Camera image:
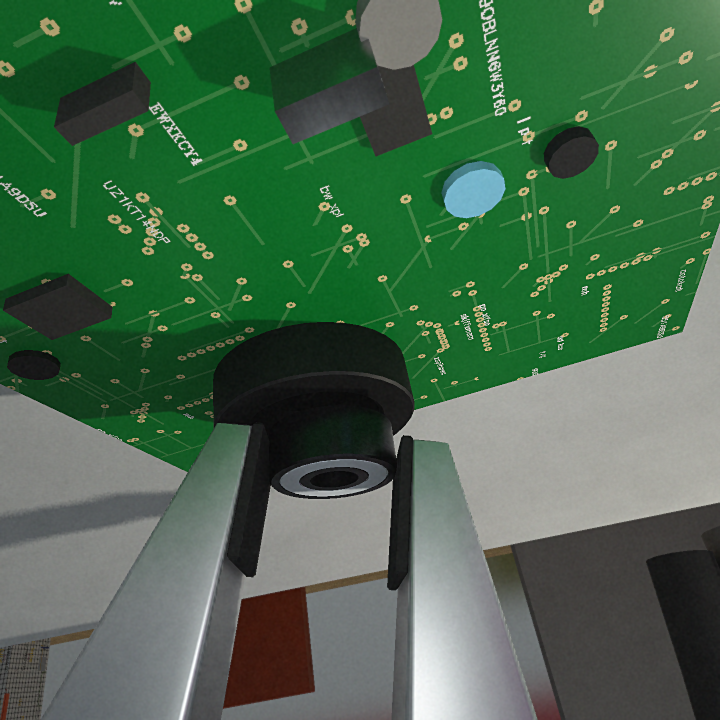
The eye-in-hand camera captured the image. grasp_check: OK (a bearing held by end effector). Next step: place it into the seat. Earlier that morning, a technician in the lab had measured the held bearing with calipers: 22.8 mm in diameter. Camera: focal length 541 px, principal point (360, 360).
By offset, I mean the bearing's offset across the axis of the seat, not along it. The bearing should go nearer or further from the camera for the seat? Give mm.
Nearer, 1.6 mm.

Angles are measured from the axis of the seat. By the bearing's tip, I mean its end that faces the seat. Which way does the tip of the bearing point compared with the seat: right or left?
Right

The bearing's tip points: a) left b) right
b
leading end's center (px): (330, 432)
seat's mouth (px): (317, 425)
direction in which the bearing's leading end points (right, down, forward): [-0.10, -0.85, 0.52]
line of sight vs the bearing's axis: 66.3°
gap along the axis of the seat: 1.2 mm
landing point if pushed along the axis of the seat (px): (330, 426)
